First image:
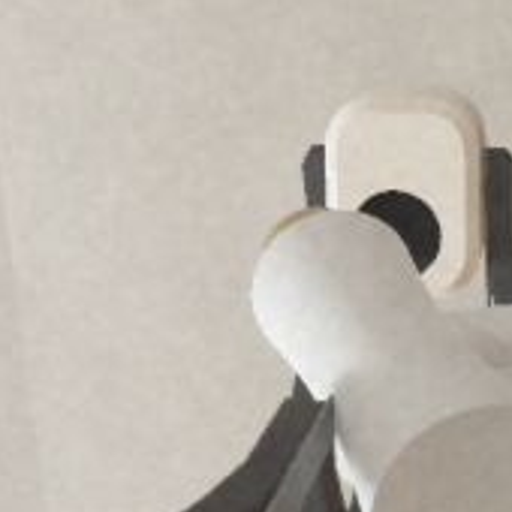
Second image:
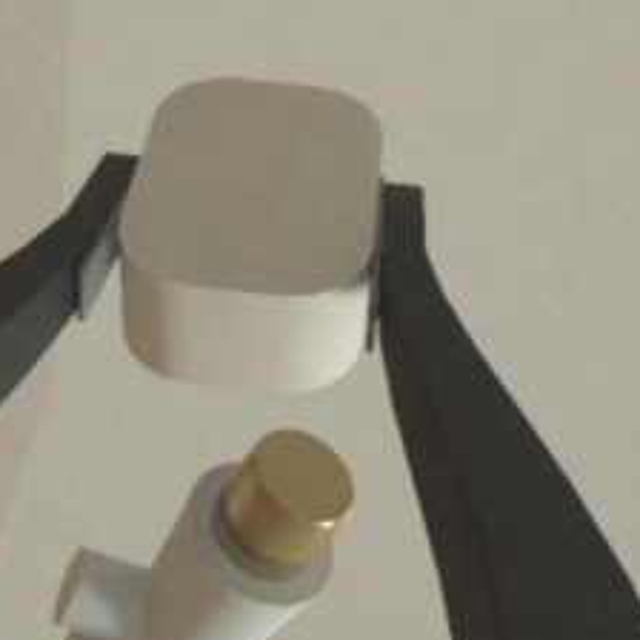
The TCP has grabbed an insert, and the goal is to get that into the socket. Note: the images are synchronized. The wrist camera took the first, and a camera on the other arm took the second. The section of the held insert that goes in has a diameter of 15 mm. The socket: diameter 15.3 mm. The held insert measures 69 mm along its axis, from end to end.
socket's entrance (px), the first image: x=395, y=235
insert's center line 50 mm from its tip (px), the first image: x=420, y=416
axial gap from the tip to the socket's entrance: 32 mm
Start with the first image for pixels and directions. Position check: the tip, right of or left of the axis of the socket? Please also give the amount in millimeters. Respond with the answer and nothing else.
left, 7 mm
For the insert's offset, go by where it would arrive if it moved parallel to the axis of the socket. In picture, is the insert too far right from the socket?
No
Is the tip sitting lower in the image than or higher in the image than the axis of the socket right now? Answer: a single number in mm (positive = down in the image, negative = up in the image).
-5
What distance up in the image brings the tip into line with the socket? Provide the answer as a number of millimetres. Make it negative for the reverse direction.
-5
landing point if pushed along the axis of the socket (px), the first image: x=353, y=206
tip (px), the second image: x=305, y=474
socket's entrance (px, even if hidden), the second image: x=256, y=321
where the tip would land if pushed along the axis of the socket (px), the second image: x=322, y=296
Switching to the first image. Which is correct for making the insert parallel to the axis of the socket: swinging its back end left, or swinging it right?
left
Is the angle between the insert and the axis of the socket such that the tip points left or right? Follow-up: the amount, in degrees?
left, 24°
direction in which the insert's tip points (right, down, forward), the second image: [0.49, -0.73, -0.48]
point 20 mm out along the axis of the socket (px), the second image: x=250, y=437
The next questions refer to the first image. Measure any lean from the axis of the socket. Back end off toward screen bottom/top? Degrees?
Toward screen bottom, 7°
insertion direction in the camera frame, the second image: [0.08, -0.78, -0.62]
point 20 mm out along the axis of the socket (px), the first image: x=376, y=267
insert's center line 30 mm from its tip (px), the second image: x=205, y=604
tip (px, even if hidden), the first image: x=313, y=256
